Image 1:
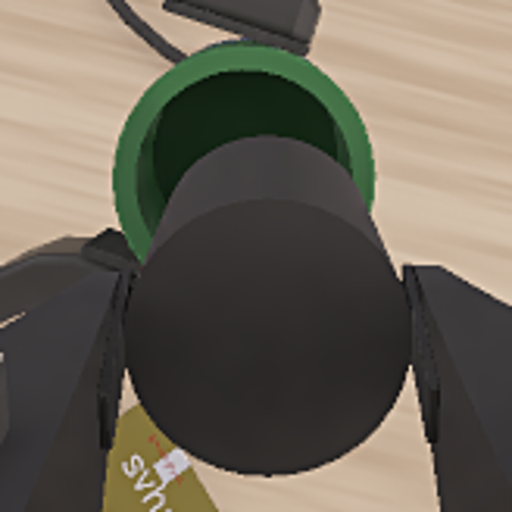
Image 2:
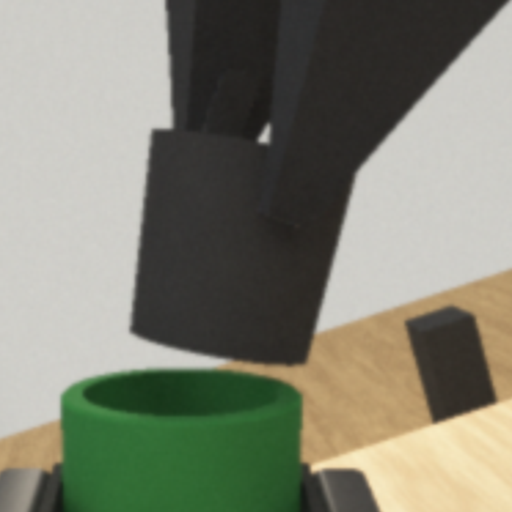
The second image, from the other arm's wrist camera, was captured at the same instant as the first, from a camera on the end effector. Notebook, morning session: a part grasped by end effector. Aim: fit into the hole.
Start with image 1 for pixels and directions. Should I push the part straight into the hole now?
Not yet. Swing the part's back end 10° up in the image, pivoting on its leading end. Shift the part 2.4 mm left and 5.4 mm up in the image. Then slide it straight in.
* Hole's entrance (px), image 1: x=244, y=178
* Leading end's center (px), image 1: x=266, y=238
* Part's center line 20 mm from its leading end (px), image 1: x=267, y=320
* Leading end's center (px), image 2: x=218, y=345
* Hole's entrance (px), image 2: x=181, y=391
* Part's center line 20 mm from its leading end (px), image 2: x=248, y=180
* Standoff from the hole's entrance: 4.8 mm
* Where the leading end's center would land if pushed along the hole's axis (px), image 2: x=217, y=384
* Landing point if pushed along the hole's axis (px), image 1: x=266, y=229
